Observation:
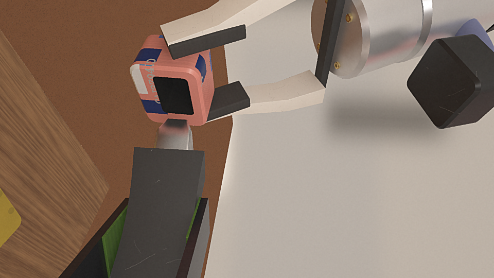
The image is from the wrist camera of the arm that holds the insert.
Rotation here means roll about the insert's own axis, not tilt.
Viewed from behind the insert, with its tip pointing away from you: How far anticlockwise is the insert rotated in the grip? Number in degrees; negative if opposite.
-6
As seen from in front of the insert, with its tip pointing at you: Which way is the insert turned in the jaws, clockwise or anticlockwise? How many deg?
6° anticlockwise
